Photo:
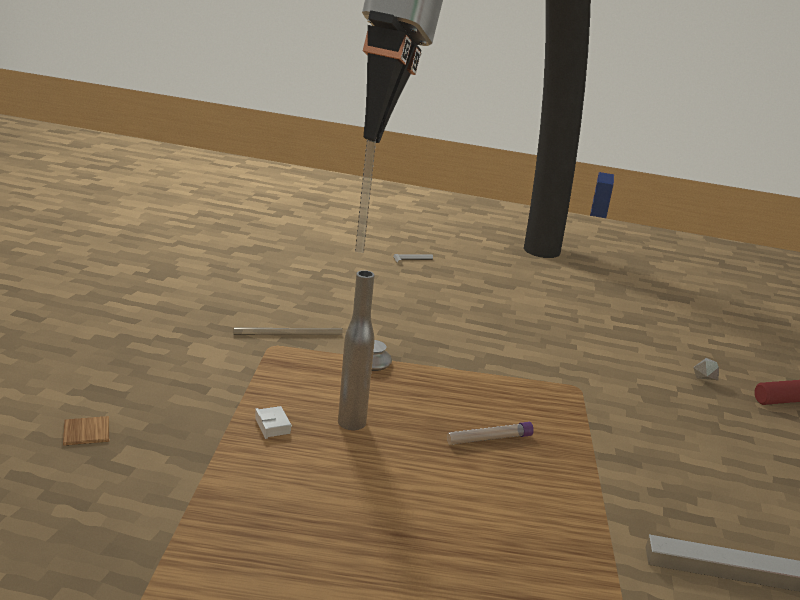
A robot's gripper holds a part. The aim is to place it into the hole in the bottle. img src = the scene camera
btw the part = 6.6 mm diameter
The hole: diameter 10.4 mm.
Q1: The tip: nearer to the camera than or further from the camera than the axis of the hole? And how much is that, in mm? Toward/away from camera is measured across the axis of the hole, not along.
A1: 2 mm further
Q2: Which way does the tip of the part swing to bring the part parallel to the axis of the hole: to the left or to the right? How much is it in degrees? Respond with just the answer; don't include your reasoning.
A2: 1° right
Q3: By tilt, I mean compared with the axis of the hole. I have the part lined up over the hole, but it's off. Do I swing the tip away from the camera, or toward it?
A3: Away from the camera.
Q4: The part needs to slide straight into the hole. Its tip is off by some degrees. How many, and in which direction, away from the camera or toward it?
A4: 21 degrees, toward the camera.
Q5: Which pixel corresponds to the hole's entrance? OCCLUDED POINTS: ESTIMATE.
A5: (365, 273)
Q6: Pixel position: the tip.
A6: (359, 252)
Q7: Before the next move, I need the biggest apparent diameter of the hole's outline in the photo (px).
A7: 14
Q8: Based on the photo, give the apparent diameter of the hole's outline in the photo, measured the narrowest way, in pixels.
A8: 6
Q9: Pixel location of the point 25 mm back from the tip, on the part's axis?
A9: (363, 217)
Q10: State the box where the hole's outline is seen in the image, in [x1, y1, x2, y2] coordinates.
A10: [358, 270, 372, 276]
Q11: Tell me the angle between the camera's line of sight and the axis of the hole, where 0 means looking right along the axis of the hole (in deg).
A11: 66
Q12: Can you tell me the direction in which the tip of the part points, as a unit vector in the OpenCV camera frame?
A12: [-0.11, 0.99, 0.07]
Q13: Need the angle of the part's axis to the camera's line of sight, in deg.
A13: 89
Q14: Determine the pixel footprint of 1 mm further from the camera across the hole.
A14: 0.6
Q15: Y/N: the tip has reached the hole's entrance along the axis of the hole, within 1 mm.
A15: no
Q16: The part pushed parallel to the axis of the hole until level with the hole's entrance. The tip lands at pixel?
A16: (357, 272)
